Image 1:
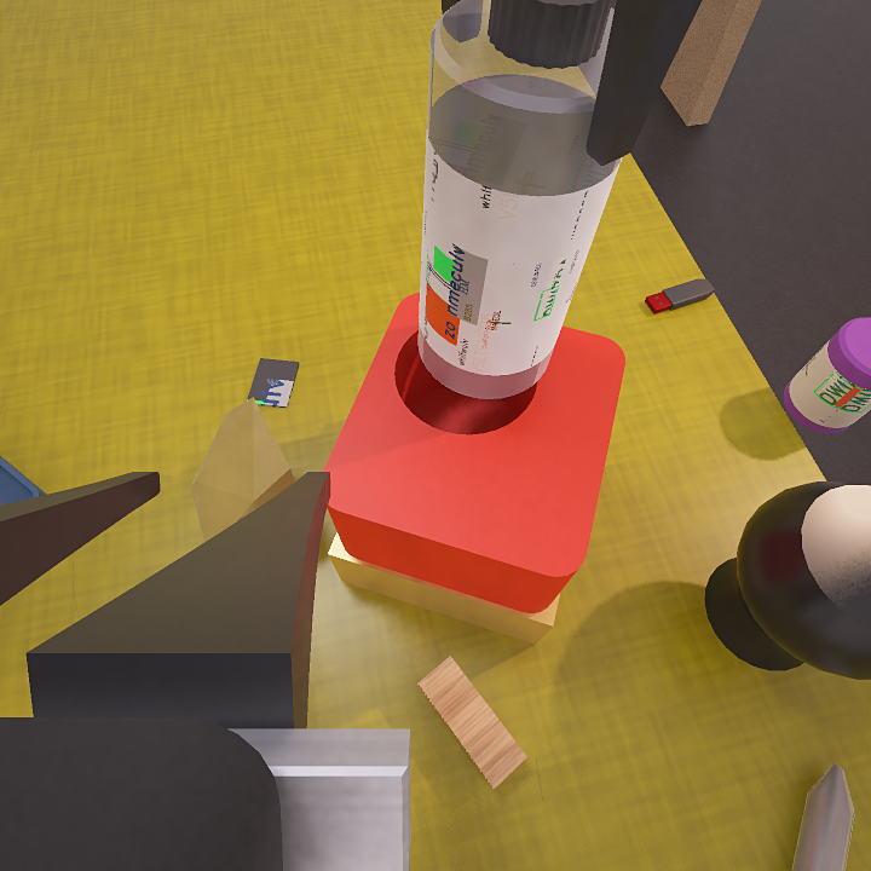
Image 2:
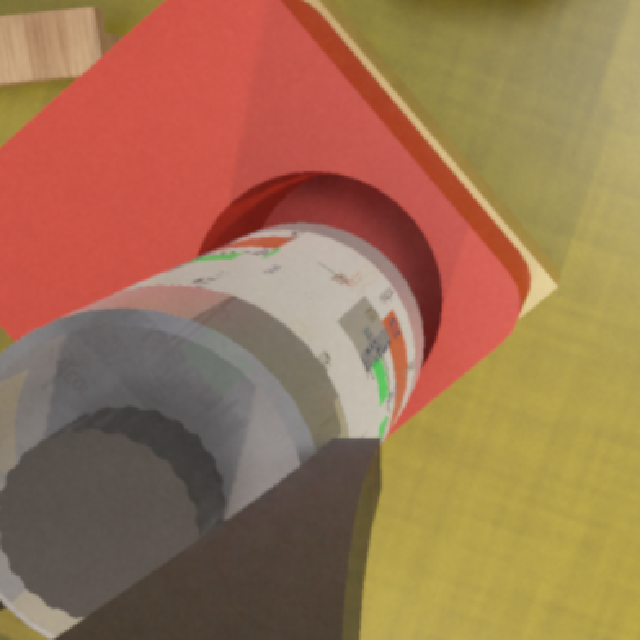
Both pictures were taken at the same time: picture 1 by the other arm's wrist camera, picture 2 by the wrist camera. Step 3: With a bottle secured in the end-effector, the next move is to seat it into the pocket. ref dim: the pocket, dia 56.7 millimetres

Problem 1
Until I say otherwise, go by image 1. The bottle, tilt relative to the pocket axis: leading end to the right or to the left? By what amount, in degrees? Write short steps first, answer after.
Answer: Leading end at (483, 346)
50 mm back along its center line: (503, 245)
If it were straight, that would be at (496, 248)
The difference has a component of 6.9 px to the right
At about 3.23 px/mm, that's 6.9 / 3.23 = 2.1 mm
Its rear end leans asin(2.1 / 50) = 2° that way, so its leading end points to the left
Answer: left, 2 degrees
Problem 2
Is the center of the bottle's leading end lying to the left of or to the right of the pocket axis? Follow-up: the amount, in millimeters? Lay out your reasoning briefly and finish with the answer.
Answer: Leading end at (483, 346), pocket at (466, 371)
Gap along the axis ≈ 10.7 mm
Pushed straight in, it lands at (481, 363)
Its miss has a component of 14.5 px to the right
Scale that way ≈ 2.52 px/mm
Offset = 14.5 / 2.52 = 5.8 mm
Answer: right, 5.8 mm
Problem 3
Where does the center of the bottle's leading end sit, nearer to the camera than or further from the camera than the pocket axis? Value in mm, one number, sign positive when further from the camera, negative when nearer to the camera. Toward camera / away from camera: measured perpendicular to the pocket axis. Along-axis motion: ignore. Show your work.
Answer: Image 1: leading end at (483, 346), pocket at (466, 371)
Image 2: leading end at (308, 337), pocket at (317, 298)
Let g be the gap along the axis, d the offset away from image 1's camera, and s the offset to the right in image 1
s ≈ 5.7 mm
In image 1 it looks 10.0 mm out along the axis: 0.57 g + 0.82 d - 0.02 s = 10.0
In image 2 it looks 6.8 mm across the axis (down is positive): 0.92 d + 0.4 s = 6.8
Solving: g = 10.7 mm, d = 4.9 mm
Answer: 4.9
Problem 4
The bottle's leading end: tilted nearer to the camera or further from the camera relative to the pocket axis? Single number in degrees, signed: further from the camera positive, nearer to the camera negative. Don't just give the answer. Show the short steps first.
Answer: If it were straight, the bottle would be seen about 37° from end-on
It's seen about 39° from end-on
Its rear end leans 39 - 37 = 2° further from the camera, so its leading end points nearer to the camera
Answer: -2
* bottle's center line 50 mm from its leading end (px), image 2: (249, 391)
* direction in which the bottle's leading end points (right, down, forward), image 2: [0.00, -0.21, 0.98]
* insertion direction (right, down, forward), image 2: [0.00, -0.16, 0.99]
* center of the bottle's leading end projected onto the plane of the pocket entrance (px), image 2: (319, 331)
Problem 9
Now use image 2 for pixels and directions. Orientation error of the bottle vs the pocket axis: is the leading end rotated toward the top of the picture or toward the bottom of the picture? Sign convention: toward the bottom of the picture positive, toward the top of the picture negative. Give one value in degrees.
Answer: -3
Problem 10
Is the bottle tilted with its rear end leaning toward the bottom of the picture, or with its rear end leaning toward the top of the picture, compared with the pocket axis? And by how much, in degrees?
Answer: down, 3 degrees
